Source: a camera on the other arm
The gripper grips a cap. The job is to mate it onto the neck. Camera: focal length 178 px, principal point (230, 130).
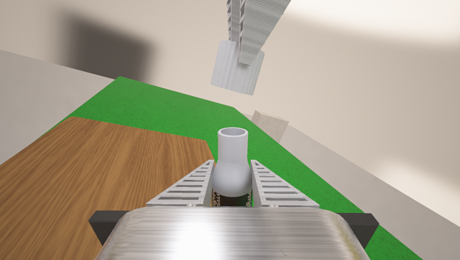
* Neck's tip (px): (232, 131)
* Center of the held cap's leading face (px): (231, 89)
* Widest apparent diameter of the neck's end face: 30 px
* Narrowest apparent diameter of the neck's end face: 9 px
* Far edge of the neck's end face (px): (232, 127)
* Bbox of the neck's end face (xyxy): [217, 127, 248, 136]
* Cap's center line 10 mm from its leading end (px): (236, 71)
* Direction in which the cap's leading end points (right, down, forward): [-0.25, 0.93, 0.26]
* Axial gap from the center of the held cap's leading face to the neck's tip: 26.8 mm
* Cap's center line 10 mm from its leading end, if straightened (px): (231, 70)
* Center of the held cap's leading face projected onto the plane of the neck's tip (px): (231, 135)

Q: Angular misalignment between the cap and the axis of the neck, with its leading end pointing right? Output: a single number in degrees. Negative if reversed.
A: -14

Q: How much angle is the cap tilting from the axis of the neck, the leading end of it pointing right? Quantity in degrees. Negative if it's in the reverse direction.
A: -14

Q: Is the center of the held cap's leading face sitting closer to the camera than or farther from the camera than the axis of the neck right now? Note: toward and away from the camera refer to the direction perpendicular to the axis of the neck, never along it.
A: Closer
